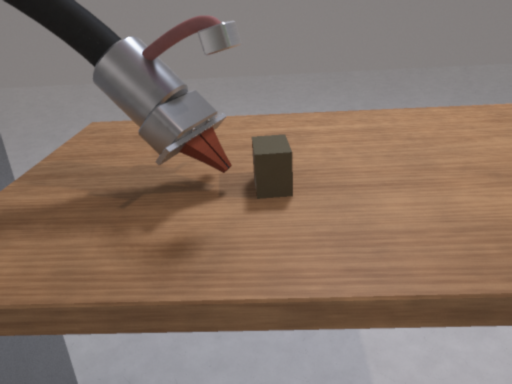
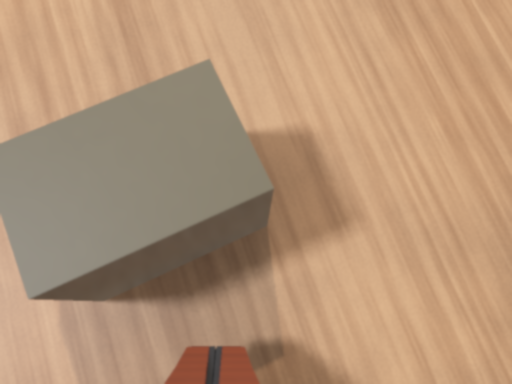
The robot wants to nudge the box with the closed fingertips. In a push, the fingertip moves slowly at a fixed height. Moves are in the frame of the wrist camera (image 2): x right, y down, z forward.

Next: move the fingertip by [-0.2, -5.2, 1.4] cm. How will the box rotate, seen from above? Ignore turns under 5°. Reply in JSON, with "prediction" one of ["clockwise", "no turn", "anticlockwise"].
{"prediction": "anticlockwise"}
